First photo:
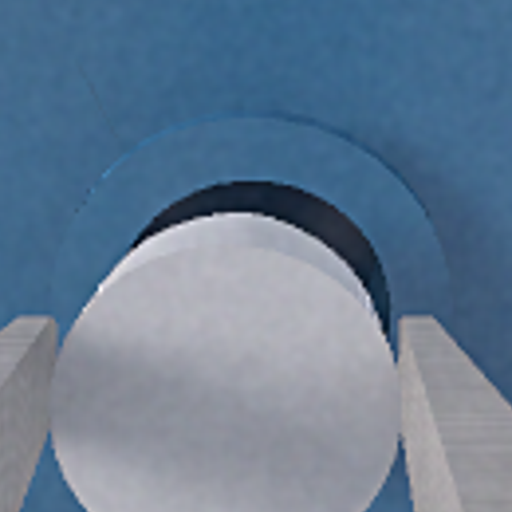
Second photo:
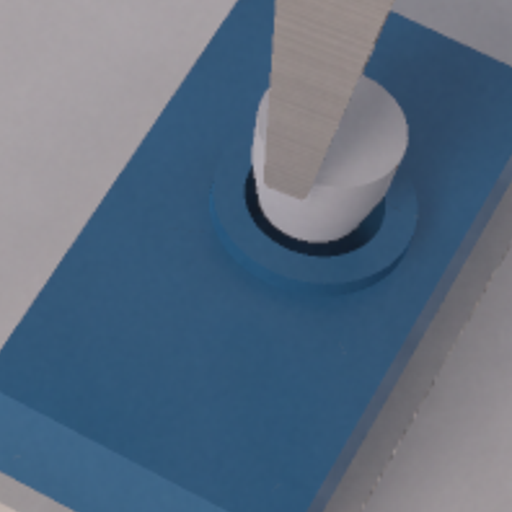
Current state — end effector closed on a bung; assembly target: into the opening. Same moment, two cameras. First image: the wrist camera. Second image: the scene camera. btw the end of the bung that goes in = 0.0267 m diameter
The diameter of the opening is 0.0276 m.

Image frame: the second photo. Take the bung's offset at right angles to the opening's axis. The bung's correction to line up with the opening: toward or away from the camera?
Away
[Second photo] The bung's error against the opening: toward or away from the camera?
Toward
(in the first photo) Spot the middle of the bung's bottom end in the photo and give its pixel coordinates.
[239, 315]
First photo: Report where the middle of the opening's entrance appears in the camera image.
[252, 314]
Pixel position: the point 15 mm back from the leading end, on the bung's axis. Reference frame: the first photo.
[231, 374]
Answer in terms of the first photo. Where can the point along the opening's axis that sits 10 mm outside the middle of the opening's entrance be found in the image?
[248, 352]
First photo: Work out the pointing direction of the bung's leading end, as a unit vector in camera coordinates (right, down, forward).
[-0.05, -0.22, 0.97]
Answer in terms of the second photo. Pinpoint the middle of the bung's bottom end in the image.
[311, 197]
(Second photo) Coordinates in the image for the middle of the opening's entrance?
[315, 198]
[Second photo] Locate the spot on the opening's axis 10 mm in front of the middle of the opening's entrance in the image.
[323, 167]
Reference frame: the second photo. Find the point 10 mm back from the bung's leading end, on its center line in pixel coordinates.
[320, 167]
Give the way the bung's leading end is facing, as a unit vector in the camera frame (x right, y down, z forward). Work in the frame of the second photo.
[-0.04, 0.60, 0.80]
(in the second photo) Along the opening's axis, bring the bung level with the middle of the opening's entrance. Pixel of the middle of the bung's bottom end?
[310, 201]
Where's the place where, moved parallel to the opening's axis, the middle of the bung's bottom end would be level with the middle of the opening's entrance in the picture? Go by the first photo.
[240, 310]
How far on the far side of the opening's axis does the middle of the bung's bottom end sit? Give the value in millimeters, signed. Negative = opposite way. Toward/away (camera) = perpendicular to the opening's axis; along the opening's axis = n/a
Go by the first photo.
0
